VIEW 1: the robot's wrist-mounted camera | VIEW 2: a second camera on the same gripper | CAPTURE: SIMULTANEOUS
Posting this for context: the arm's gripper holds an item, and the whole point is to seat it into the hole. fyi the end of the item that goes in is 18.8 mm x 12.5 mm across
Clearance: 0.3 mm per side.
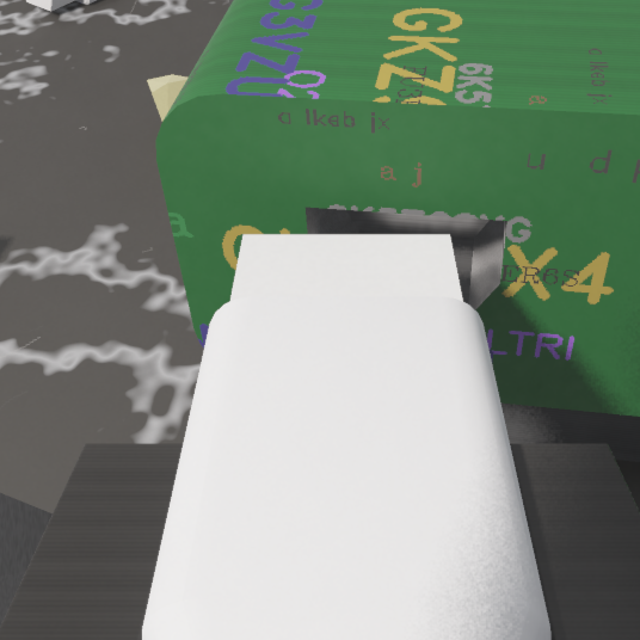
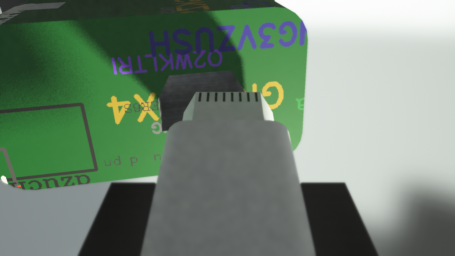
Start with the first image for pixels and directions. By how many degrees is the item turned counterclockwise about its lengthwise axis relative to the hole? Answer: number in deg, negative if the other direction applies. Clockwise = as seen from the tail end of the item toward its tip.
-1.3

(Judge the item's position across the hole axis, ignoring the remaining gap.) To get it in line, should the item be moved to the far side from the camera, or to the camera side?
To the far side from the camera, 0.9 mm.

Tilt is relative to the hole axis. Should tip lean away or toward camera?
toward

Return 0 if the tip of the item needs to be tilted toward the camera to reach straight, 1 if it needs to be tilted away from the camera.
0

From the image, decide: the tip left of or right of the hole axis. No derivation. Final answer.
Left

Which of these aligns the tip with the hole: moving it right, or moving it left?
Right

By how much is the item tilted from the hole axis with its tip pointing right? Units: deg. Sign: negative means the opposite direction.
-7.8

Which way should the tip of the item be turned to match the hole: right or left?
Right
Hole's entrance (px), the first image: (403, 266)
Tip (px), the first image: (346, 290)
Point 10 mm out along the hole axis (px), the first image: (391, 335)
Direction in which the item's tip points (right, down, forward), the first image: [0.00, -0.58, 0.81]
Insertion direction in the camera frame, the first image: [0.16, -0.69, 0.71]
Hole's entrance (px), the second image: (202, 100)
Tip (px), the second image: (228, 116)
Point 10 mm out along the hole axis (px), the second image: (207, 119)
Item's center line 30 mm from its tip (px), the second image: (228, 227)
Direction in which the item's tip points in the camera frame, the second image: [0.00, -0.58, 0.81]
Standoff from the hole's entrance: 6.1 mm
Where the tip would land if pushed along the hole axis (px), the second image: (223, 105)
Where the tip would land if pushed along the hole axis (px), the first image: (356, 249)

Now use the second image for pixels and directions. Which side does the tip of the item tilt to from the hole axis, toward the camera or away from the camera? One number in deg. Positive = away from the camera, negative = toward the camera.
-6.3

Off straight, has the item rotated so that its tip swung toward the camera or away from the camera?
Toward the camera
